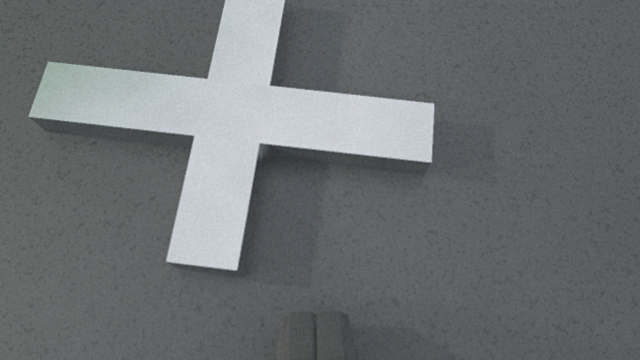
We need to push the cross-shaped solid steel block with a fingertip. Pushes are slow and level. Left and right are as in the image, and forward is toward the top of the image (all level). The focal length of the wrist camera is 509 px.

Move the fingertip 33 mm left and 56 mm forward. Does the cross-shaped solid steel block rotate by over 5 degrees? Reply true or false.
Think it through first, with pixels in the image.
The push goes from (315, 331) to (215, 149).
In the image, it goes mostly up.
The center of mass is at (235, 118).
The push's line passes left of the center of mass.
Pushing up, left of the center of mass, turns it clockwise.
Answer: true
